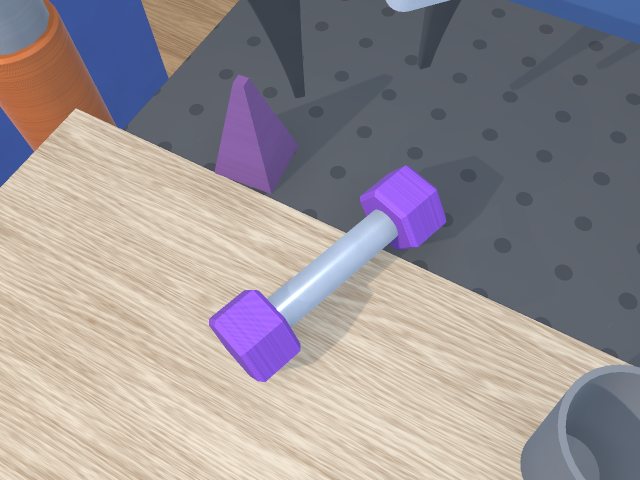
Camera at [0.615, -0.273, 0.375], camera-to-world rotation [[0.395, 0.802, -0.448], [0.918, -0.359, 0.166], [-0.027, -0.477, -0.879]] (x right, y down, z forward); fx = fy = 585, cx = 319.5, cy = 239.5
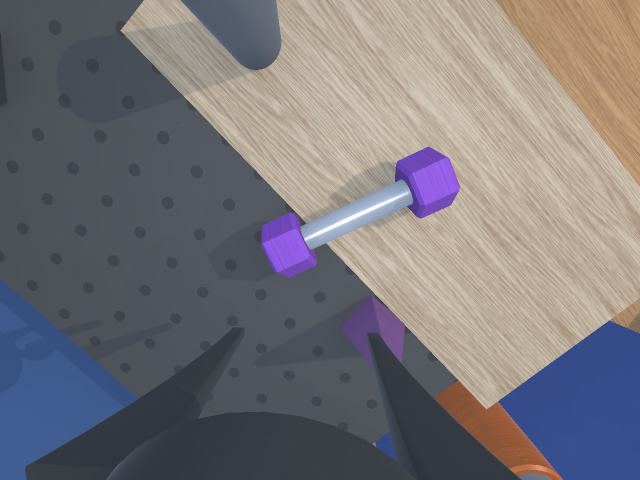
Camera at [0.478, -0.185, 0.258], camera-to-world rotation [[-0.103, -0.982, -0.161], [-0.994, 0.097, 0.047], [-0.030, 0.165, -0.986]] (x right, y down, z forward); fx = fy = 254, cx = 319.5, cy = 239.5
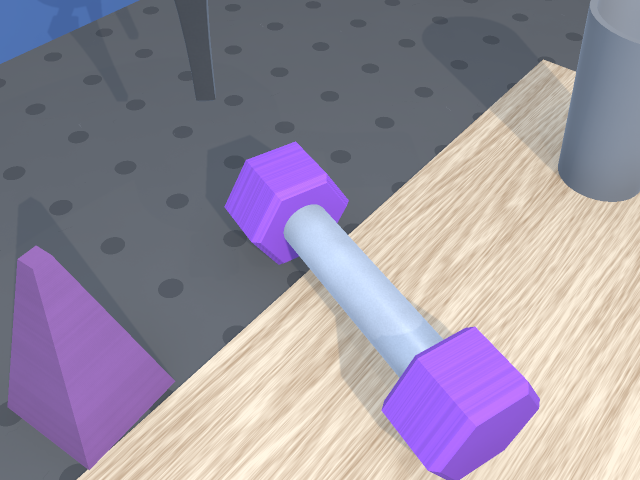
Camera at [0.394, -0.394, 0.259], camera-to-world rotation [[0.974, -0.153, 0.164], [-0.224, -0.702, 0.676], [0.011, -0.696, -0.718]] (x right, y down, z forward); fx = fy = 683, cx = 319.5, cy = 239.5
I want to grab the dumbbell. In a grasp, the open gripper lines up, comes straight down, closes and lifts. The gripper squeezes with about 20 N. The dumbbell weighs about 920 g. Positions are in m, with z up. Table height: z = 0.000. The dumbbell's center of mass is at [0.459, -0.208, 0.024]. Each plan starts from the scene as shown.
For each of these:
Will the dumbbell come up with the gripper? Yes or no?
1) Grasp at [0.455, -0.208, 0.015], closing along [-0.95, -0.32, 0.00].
Yes
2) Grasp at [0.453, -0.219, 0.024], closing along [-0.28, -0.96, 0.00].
No
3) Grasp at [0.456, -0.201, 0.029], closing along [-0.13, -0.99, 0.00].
No
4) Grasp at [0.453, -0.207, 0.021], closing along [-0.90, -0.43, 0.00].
Yes
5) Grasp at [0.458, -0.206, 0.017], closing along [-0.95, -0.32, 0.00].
Yes
